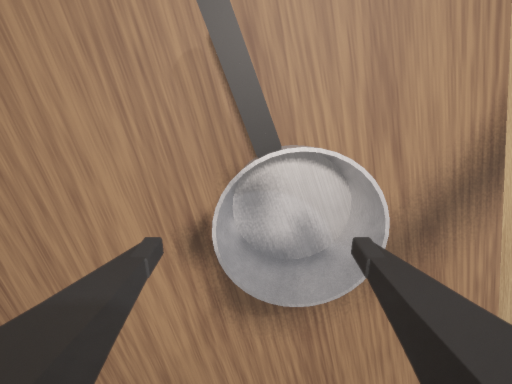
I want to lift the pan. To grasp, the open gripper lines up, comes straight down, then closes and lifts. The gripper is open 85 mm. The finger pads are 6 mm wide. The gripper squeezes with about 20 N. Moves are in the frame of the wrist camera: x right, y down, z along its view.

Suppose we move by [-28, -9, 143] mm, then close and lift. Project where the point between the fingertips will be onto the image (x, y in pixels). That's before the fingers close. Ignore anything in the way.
[227, 207]

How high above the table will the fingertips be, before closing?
43 mm

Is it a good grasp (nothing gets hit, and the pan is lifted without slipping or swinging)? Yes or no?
No

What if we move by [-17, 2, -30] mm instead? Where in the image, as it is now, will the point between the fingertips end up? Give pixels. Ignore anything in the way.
[208, 269]

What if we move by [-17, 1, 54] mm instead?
[230, 230]
